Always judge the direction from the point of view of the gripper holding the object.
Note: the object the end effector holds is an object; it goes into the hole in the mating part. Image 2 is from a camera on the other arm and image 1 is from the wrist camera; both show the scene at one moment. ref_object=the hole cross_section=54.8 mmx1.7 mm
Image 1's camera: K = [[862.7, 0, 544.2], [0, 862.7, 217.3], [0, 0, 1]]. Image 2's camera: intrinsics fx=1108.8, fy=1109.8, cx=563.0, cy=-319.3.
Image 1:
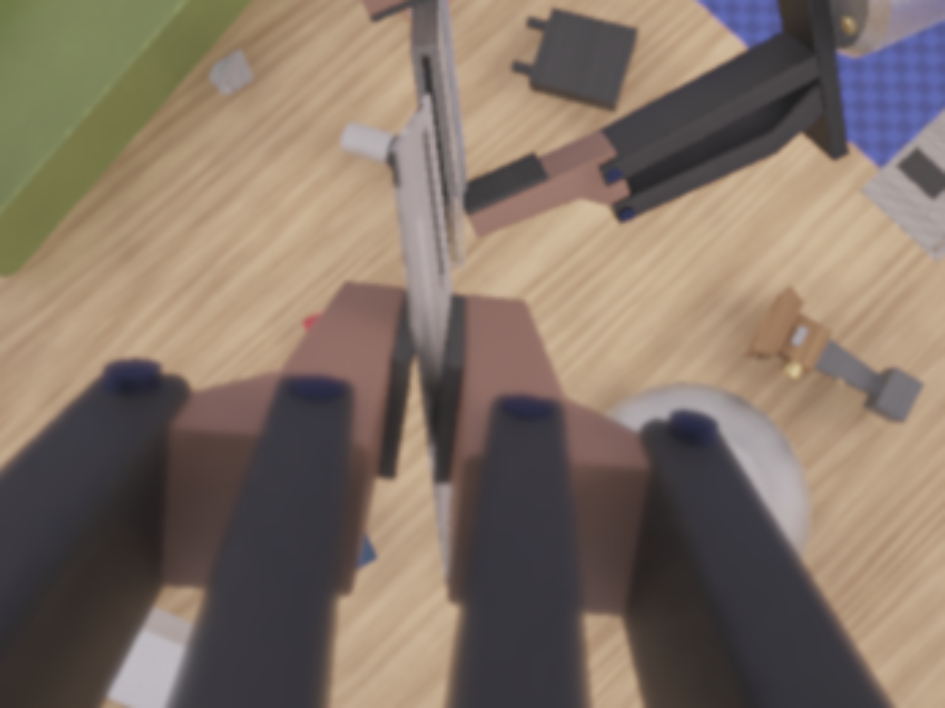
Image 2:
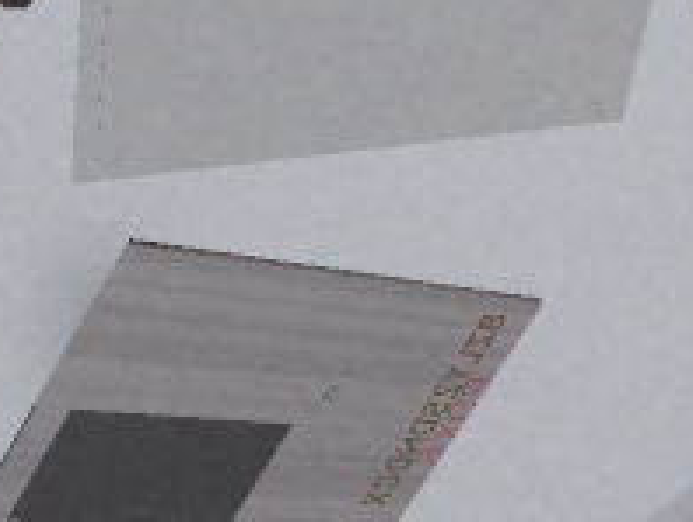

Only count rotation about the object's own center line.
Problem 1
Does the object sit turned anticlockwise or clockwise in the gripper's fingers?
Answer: Anticlockwise
